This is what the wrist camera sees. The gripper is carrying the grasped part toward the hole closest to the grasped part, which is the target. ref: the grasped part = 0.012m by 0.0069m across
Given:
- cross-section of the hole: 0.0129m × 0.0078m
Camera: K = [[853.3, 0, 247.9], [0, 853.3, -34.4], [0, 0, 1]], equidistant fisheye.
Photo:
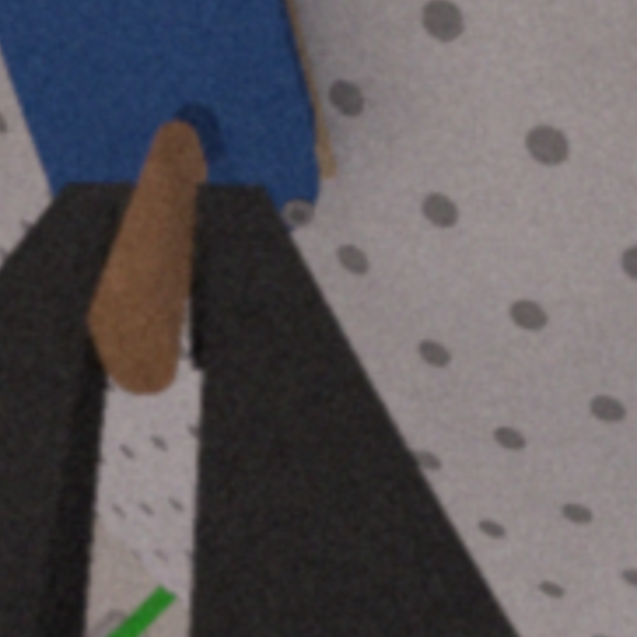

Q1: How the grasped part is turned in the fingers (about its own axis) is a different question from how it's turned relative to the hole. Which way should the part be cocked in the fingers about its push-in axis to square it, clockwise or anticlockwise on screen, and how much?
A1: clockwise, 15°
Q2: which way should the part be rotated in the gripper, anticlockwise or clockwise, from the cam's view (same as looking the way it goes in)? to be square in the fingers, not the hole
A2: clockwise
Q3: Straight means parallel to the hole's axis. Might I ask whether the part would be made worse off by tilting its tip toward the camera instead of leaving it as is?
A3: No
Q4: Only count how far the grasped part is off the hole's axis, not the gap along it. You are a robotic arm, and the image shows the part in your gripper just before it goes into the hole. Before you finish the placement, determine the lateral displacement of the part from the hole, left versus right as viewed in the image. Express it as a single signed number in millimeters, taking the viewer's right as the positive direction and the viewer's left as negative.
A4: -2.2 mm
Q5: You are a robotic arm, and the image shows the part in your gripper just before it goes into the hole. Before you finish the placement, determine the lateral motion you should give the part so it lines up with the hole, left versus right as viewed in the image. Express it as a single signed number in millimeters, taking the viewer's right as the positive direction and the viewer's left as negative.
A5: +2.2 mm
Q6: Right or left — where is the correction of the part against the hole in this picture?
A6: Right
